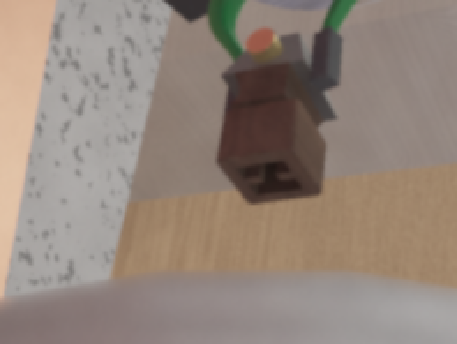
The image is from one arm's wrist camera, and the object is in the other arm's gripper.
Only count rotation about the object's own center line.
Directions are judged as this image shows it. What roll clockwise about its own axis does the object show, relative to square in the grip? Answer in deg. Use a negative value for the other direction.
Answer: 16
